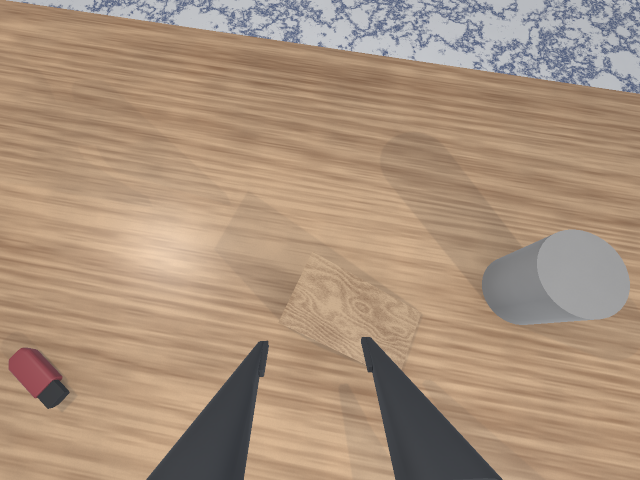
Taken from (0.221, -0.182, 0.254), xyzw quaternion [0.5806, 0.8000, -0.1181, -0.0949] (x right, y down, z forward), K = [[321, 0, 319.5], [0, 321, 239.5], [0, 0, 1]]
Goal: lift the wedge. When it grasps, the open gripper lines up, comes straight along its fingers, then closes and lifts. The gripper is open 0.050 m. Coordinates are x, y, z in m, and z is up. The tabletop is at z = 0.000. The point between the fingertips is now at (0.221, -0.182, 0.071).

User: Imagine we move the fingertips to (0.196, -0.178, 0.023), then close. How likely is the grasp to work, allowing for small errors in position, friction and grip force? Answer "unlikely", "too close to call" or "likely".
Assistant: unlikely
